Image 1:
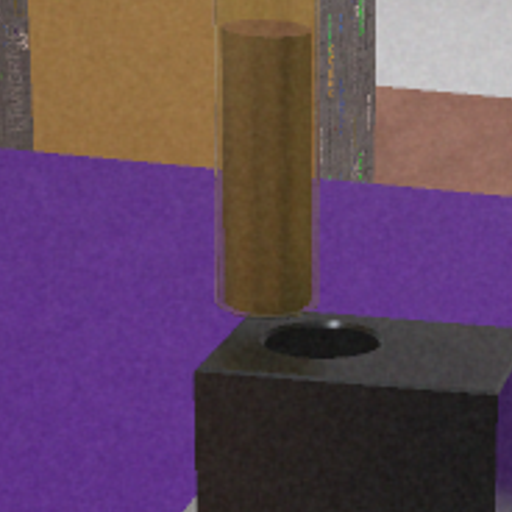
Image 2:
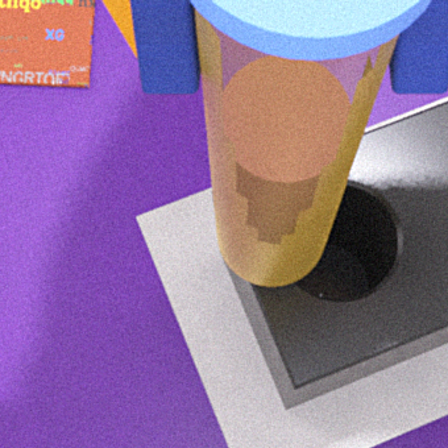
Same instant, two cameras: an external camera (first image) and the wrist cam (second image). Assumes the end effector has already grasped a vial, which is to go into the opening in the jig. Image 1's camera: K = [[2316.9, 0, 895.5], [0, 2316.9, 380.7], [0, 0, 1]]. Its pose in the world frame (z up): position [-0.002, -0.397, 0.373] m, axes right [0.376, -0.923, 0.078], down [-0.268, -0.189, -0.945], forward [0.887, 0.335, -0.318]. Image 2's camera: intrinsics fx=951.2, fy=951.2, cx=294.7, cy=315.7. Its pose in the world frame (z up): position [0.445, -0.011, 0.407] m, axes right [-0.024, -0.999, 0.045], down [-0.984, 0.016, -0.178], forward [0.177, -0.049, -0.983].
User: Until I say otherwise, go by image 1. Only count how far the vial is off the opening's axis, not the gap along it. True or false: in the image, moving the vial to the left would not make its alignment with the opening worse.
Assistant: False

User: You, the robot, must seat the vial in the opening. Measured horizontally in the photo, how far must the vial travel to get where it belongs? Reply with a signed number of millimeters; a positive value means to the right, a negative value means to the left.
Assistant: +14.6 mm

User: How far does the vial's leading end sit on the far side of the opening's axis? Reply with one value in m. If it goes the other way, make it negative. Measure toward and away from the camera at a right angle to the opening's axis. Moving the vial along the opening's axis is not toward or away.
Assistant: 0.0105

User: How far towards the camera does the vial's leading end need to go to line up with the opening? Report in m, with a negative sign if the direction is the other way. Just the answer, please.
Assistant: 0.0105

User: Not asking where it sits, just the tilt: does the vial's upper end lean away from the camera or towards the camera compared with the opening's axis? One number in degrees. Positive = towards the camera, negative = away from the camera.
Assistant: 0.6

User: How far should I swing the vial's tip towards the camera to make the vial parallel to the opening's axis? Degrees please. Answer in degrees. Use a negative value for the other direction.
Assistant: 0.6

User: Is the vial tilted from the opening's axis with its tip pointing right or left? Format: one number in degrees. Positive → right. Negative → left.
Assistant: -0.4

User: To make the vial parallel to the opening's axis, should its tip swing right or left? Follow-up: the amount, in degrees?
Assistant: right, 0.4°
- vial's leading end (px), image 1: (267, 305)
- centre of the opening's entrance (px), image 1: (322, 339)
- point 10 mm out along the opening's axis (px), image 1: (322, 304)
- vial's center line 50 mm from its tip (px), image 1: (267, 129)
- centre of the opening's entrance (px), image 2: (339, 239)
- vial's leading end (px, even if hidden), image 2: (271, 234)
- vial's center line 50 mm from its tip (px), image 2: (279, 169)
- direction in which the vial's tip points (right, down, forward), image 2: [-0.06, 0.17, 0.98]
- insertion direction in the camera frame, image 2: [-0.04, 0.18, 0.98]
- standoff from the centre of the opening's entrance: 0.0065 m
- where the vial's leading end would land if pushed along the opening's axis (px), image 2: (270, 240)
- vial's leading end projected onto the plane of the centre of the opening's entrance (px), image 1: (267, 327)
